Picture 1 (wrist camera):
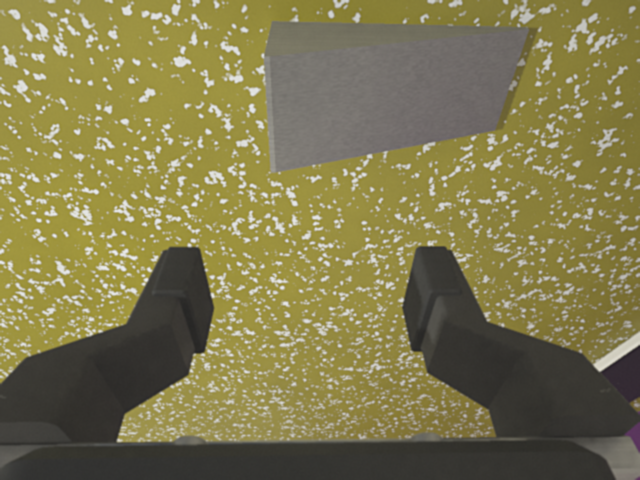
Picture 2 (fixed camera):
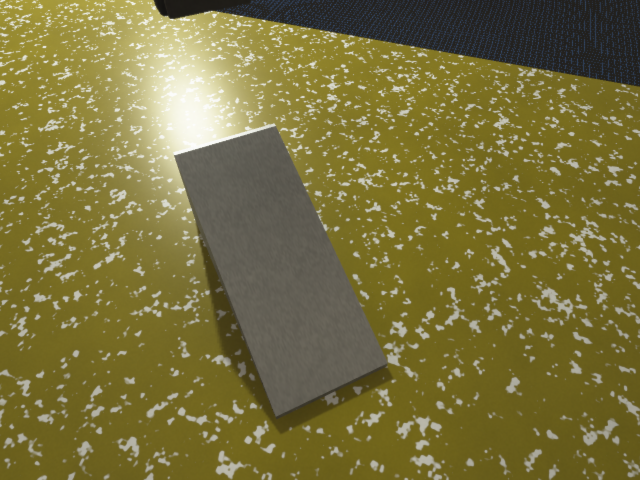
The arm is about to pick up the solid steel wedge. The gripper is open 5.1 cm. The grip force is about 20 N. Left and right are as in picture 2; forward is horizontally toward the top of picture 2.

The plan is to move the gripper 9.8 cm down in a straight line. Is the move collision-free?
No.
